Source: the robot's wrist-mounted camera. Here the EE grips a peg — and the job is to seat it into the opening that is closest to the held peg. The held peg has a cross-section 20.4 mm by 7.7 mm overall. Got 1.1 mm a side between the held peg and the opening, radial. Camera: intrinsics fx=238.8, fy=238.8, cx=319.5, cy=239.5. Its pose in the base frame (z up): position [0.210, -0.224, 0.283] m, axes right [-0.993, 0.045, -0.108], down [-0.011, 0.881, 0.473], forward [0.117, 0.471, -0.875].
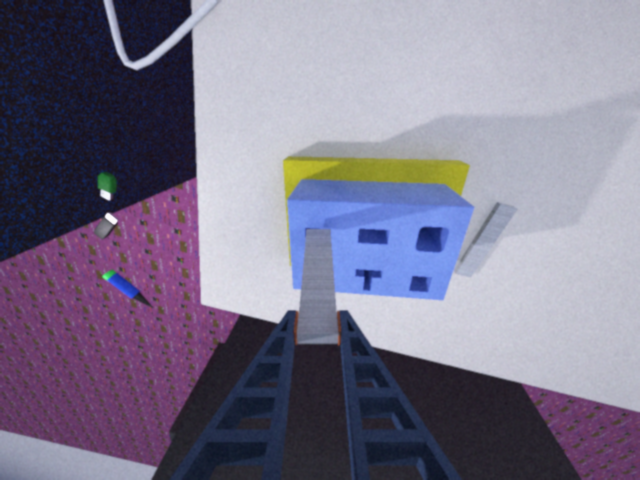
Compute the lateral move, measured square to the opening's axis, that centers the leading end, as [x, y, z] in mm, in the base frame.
[2.1, 4.8, 0.0]
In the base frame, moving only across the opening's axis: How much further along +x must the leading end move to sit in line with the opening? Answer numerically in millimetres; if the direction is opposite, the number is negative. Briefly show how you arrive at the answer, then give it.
Move right ≈ -0.7 mm, along [-0.96, 0.27, 0.00]
Move to the far side ≈ 5.2 mm, along [0.27, 0.96, 0.00]
x: -0.7 × -0.96 + 5.2 × 0.27 = 2.1 mm
Answer: +2.1
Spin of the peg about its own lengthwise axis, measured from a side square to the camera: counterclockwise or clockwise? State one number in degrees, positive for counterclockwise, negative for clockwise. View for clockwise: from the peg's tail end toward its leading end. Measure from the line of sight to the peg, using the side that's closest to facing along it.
+1
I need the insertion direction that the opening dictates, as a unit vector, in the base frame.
[0.00, 0.00, -1.00]
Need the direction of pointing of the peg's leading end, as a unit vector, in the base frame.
[0.10, -0.09, -0.99]
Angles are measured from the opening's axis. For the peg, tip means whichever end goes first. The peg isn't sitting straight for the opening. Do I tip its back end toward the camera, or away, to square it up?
Toward
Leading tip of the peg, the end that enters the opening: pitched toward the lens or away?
Toward the lens
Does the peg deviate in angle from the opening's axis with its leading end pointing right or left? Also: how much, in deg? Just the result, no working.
left, 7 degrees
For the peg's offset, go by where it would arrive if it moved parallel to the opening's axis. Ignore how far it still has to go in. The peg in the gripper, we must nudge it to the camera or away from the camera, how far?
Away from the camera, 5.2 mm.
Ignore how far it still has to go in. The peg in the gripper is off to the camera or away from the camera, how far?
To the camera, 5.2 mm.
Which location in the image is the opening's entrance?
(317, 233)
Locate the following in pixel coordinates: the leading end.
(318, 232)
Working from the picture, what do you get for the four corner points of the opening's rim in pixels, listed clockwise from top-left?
(304, 227), (330, 229), (330, 239), (305, 237)
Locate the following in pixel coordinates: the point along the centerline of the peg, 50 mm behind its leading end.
(318, 271)
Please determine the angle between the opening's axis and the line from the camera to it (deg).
28 degrees
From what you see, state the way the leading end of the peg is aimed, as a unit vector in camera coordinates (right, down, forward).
[0.00, -0.55, 0.83]
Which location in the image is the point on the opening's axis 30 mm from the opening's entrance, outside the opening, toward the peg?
(312, 250)
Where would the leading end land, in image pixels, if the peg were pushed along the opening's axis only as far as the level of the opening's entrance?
(319, 228)
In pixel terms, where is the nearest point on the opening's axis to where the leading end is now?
(316, 237)
